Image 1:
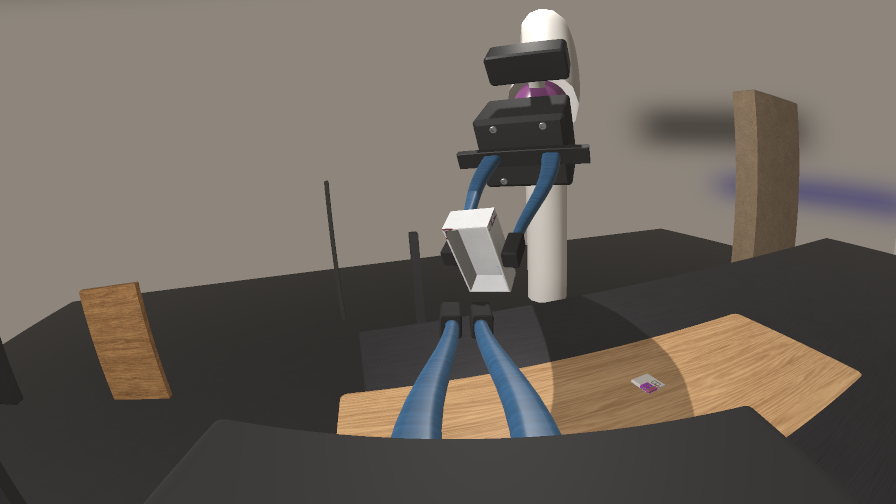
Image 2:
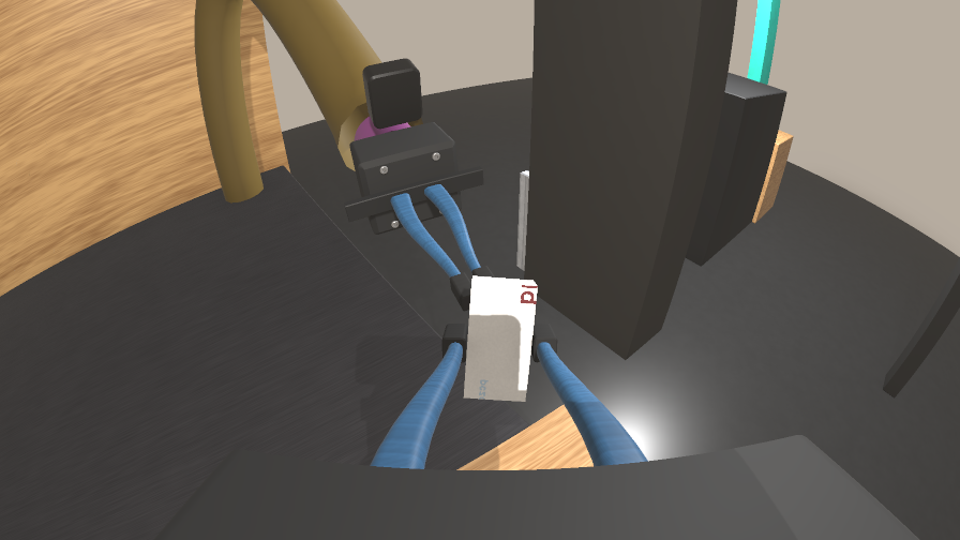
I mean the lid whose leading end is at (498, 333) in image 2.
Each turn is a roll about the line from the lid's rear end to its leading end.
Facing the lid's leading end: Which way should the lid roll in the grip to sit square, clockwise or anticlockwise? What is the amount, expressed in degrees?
Clockwise, 4°
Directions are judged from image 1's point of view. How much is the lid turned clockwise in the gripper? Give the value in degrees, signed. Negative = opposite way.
-4
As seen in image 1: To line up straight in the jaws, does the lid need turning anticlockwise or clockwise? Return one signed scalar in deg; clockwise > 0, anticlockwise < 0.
4
